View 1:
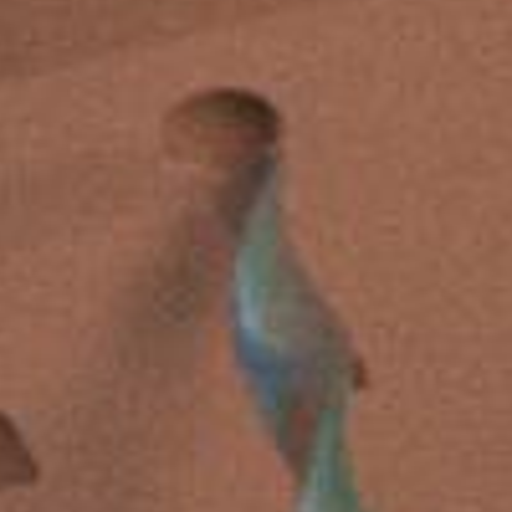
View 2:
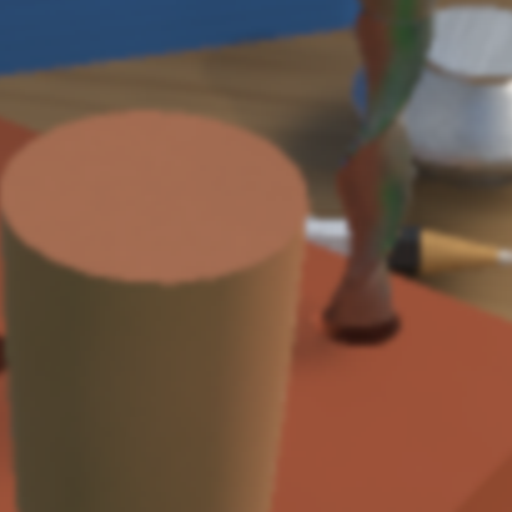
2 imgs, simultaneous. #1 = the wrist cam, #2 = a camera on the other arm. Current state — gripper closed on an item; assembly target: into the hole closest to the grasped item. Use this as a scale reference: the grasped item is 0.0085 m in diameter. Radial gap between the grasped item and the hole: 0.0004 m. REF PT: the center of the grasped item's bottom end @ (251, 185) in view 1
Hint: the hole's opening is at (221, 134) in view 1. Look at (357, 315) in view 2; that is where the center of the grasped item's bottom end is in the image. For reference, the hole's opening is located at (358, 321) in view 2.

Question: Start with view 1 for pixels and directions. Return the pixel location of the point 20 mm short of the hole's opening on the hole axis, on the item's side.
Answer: (246, 333)
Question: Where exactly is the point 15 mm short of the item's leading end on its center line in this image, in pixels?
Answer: (291, 341)
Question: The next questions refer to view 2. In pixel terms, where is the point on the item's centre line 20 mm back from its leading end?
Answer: (374, 180)
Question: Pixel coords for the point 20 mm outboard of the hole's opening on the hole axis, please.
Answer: (370, 177)
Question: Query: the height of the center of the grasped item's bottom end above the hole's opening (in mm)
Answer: 3
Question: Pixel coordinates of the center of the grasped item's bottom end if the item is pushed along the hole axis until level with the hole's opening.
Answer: (355, 338)
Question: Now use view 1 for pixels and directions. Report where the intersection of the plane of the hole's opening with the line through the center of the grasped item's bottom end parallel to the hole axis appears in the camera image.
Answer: (247, 155)
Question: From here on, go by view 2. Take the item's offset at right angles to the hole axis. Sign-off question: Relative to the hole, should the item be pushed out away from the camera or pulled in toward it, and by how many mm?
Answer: Out away from the camera, 3 mm
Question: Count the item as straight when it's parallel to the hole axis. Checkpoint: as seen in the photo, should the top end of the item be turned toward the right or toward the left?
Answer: left
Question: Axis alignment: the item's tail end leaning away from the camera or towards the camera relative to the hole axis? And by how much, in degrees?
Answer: 5.8° towards
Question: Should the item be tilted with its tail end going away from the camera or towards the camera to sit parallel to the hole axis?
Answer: away
